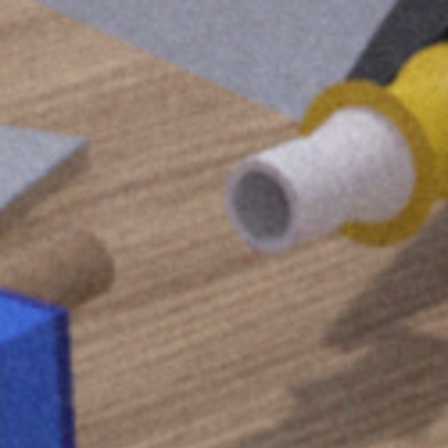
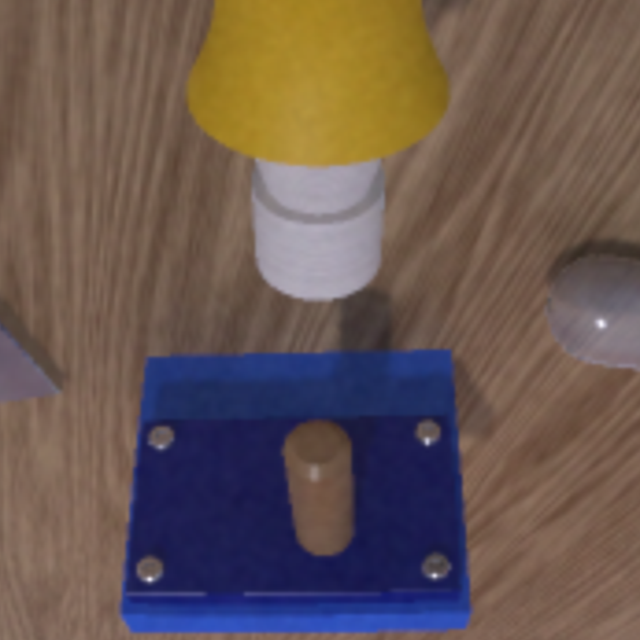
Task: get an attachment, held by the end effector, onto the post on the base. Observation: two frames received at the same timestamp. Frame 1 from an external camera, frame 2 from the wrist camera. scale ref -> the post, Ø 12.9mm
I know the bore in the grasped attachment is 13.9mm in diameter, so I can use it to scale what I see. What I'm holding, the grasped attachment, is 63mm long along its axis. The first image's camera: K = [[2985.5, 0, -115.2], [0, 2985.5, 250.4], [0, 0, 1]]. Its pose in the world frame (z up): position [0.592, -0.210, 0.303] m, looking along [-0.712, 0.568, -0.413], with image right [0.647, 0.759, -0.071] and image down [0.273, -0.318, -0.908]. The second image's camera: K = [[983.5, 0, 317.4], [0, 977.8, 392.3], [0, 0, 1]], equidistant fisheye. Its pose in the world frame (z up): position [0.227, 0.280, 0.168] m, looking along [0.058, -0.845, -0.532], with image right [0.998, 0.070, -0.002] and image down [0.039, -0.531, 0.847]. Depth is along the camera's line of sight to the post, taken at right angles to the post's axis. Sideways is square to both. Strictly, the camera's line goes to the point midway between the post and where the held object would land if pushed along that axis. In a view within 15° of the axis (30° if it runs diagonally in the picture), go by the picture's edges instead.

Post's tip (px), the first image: (93, 258)
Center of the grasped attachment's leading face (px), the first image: (261, 206)
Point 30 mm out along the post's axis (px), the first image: (197, 201)
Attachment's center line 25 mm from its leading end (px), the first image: (343, 173)
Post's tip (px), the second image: (317, 444)
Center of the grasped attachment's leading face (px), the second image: (318, 255)
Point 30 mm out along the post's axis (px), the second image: (309, 353)
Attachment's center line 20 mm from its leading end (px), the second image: (318, 153)
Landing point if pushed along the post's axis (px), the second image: (328, 413)
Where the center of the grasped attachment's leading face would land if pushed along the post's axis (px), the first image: (104, 294)
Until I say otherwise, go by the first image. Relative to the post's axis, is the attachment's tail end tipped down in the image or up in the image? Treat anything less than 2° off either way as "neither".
Down
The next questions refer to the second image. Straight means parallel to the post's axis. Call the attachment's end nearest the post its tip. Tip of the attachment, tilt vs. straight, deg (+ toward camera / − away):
4°
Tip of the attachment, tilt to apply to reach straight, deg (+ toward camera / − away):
-4°
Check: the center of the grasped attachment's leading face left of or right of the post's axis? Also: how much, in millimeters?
3 mm right
